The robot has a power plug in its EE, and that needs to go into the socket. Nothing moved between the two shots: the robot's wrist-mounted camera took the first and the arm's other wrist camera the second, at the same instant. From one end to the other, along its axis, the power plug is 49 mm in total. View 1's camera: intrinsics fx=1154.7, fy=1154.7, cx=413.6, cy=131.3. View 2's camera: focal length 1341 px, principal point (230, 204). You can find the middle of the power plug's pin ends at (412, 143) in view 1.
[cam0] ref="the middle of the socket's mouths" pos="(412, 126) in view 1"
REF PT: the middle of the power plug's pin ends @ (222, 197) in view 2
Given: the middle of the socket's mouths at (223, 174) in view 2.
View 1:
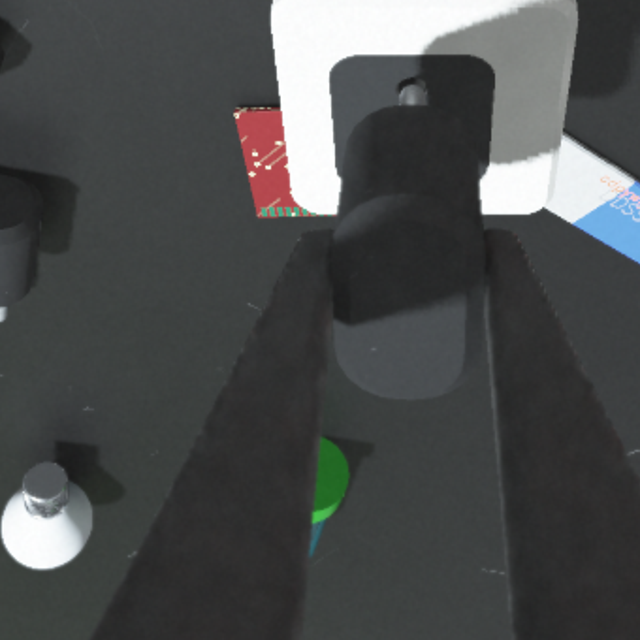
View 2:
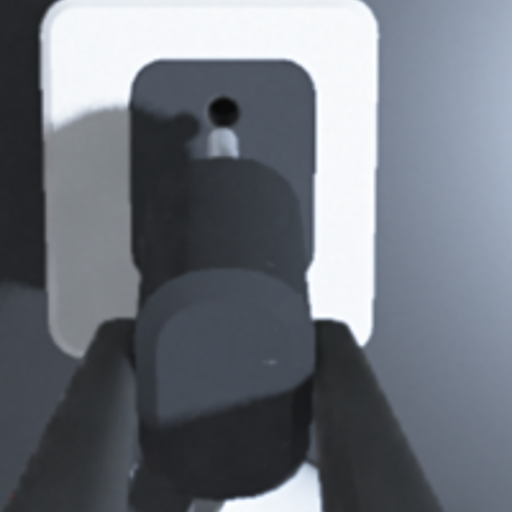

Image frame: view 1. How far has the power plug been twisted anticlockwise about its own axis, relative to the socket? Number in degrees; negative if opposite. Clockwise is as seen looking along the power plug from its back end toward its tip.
0
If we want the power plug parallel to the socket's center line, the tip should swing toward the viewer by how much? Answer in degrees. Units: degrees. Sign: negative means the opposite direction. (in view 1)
+20
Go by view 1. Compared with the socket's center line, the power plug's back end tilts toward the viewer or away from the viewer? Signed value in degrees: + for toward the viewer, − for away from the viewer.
+20
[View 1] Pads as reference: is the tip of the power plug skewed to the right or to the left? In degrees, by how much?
1° right
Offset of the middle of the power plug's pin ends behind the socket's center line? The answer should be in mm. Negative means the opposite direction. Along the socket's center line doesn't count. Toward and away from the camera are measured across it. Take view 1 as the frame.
-2.4
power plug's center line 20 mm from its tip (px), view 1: (411, 203)
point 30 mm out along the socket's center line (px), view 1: (411, 261)
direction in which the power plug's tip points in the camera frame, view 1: [0.01, -0.46, 0.89]
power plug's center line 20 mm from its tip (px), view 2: (223, 269)
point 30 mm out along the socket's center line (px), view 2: (221, 210)
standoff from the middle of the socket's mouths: 6.5 mm
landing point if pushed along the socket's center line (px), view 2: (222, 189)
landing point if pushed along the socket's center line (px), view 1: (412, 116)
